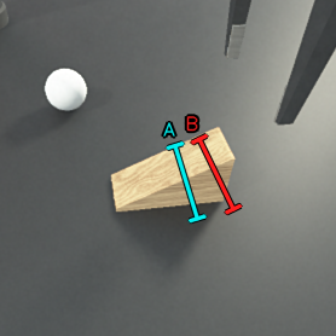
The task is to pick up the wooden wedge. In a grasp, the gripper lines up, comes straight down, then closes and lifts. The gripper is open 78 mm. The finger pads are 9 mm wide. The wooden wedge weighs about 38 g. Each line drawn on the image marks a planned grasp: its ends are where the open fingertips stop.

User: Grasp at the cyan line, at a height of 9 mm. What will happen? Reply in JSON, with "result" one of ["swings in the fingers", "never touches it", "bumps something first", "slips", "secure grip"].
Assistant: {"result": "secure grip"}
